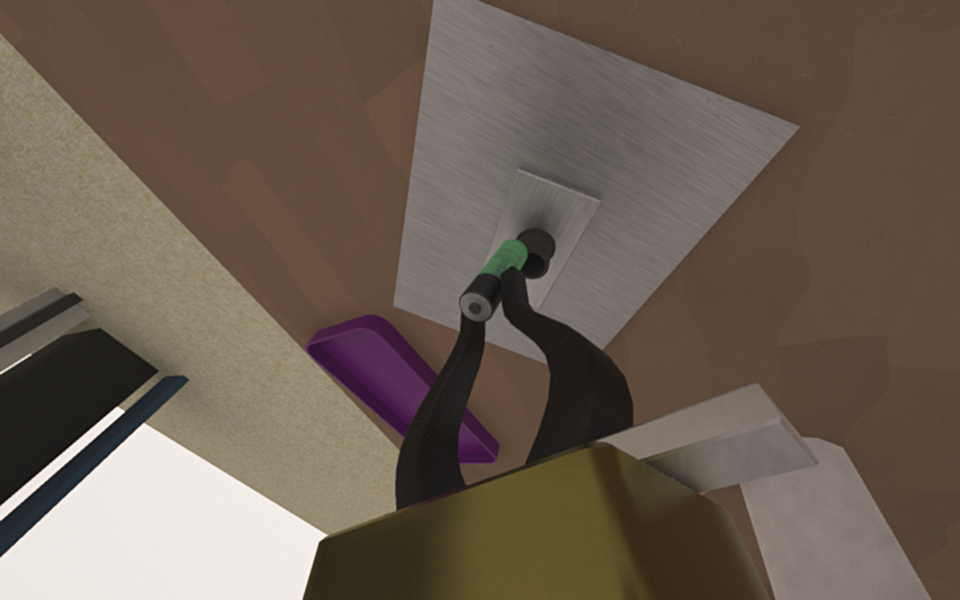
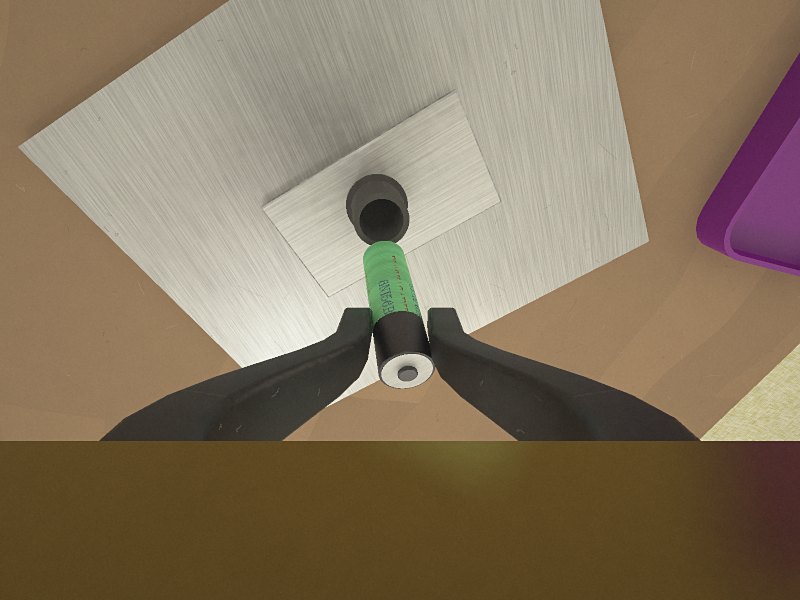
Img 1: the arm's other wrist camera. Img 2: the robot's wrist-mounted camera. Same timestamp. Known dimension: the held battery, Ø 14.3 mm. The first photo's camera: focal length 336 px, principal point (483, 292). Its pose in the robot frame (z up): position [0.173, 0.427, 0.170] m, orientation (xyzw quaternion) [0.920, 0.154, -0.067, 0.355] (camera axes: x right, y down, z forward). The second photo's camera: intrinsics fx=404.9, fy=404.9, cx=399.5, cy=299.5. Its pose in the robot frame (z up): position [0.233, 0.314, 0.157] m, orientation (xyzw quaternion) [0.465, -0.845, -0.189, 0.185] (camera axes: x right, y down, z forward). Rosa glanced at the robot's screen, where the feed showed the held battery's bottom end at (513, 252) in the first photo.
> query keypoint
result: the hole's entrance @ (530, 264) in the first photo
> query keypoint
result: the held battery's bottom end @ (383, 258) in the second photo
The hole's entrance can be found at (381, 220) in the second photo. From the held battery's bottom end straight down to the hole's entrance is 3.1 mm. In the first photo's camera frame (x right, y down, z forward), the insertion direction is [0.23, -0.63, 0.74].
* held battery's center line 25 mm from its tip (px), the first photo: (497, 276)
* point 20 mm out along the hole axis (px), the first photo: (525, 289)
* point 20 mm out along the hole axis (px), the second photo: (388, 243)
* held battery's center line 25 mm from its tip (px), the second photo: (393, 306)
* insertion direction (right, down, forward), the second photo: [-0.14, -0.49, 0.86]
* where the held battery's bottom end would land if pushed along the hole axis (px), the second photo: (382, 254)
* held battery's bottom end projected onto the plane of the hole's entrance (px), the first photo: (514, 248)
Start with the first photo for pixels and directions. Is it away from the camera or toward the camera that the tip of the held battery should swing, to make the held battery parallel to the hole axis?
toward
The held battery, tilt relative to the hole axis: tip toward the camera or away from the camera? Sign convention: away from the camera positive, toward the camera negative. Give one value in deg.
6
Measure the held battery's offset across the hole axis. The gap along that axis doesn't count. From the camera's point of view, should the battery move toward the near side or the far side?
Toward the far side.
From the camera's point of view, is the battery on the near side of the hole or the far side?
The near side.
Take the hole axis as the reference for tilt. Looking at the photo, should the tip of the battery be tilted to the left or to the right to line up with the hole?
To the left.
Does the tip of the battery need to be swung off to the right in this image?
No.
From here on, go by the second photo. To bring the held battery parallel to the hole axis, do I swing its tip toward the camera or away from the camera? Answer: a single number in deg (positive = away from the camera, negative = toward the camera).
10
